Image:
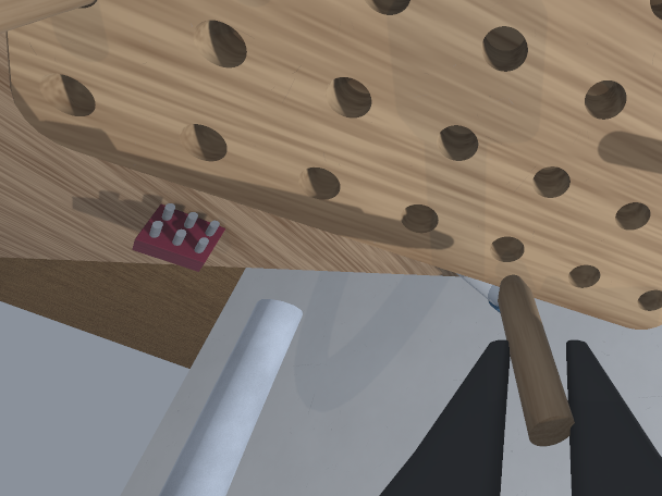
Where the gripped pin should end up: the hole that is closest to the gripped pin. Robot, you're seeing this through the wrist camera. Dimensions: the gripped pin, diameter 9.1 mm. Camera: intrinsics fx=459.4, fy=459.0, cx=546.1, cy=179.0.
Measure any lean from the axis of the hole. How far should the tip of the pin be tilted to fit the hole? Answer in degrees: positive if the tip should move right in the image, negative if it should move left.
+10°
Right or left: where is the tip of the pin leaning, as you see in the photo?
left
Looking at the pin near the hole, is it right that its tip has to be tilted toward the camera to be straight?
Yes
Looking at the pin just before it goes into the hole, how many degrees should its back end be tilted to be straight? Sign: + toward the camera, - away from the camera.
-5°
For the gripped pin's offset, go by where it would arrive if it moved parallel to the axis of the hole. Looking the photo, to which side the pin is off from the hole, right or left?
Right
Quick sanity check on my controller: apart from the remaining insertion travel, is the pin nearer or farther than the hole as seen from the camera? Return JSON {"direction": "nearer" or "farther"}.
{"direction": "farther"}
